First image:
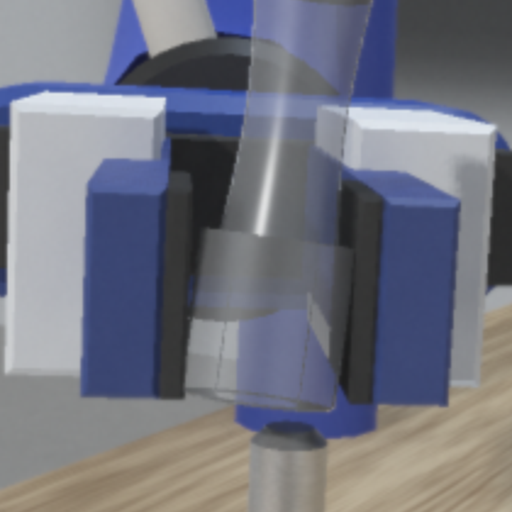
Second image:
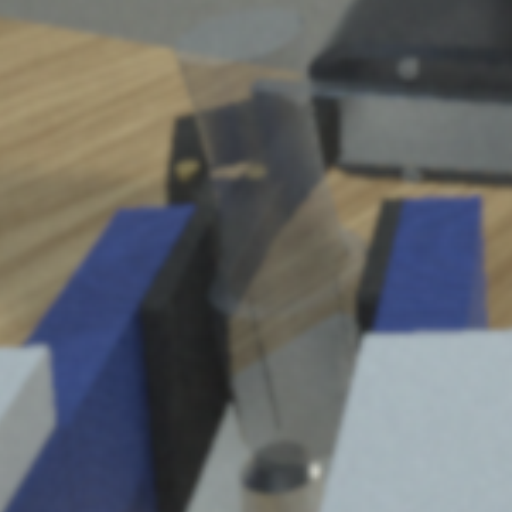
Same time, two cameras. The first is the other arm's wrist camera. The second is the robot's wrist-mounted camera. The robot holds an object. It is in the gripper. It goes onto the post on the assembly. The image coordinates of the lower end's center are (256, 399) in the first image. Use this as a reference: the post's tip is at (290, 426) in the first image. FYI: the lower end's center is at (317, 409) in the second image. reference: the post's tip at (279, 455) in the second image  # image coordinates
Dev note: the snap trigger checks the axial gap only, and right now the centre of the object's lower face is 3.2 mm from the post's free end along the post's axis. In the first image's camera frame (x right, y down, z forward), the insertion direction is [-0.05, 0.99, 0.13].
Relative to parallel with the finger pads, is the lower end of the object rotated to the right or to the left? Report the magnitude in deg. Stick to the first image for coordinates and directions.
6° left
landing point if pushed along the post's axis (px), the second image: (319, 440)
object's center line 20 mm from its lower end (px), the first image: (284, 199)
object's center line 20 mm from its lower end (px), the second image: (280, 232)
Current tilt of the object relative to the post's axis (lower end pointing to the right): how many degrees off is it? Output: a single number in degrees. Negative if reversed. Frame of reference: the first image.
-5
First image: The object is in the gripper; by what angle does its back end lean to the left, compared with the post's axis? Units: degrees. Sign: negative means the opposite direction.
-5
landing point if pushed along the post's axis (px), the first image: (255, 431)
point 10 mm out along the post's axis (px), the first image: (294, 329)
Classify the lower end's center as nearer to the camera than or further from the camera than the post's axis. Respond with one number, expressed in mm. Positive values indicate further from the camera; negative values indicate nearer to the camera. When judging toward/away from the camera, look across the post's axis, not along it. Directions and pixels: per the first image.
-2.6
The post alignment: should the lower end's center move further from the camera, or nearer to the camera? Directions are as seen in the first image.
further
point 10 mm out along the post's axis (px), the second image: (272, 359)
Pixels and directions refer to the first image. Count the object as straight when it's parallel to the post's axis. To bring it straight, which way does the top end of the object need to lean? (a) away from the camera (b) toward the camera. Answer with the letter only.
b
